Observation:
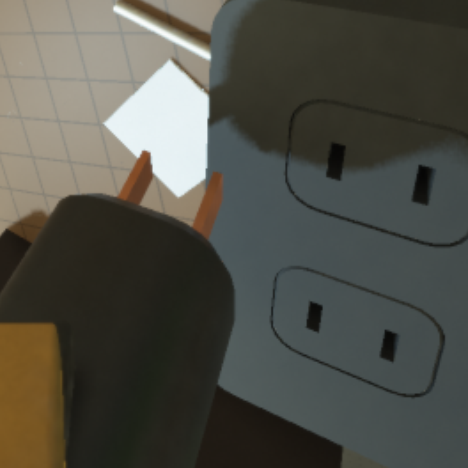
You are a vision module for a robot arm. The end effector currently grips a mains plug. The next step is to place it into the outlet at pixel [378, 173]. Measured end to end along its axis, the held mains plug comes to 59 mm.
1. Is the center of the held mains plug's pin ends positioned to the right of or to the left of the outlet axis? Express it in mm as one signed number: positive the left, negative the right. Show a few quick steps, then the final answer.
Leading end at (182, 172), outlet at (378, 173)
Gap along the axis ≈ 7.3 mm
Pushed straight in, it lands at (196, 146)
Its miss has a component of 180.9 px to the left
Scale that way ≈ 6.3 px/mm
Offset = 180.9 / 6.3 = 28.7 mm
So: +28.7
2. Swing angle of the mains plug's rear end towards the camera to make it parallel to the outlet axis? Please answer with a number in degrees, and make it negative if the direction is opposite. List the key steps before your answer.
Leading end at (182, 172)
30 mm back along its center line: (102, 353)
If it were straight, that would be at (99, 329)
The difference has a component of 23.4 px further from the camera
At about 4.89 px/mm, that's 23.4 / 4.89 = 4.8 mm
Its rear end leans asin(4.8 / 30) = 9° that way, so its leading end points nearer to the camera
So: +9
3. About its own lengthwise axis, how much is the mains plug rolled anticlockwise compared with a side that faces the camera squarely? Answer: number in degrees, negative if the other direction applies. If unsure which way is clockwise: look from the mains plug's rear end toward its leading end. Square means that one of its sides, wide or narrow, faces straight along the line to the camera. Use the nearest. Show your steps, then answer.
Across its leading end, its midline runs from (145, 160) to (223, 185)
Square to the camera, that would run from (145, 152) to (221, 193)
So it's rolled about 18° anticlockwise
So: +18
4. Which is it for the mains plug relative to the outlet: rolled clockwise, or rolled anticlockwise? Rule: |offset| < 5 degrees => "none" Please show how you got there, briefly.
Across its leading end, its midline runs from (145, 160) to (223, 185)
Matched to the outlet, that would run from (145, 160) to (223, 185)
So it's rolled about 0°
So: none
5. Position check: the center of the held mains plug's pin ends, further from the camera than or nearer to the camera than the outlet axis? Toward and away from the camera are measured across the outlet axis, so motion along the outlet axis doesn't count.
Further
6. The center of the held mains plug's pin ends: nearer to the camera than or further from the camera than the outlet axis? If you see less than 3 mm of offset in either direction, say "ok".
Further
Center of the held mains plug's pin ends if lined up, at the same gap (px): (375, 206)
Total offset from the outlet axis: 30.3 mm
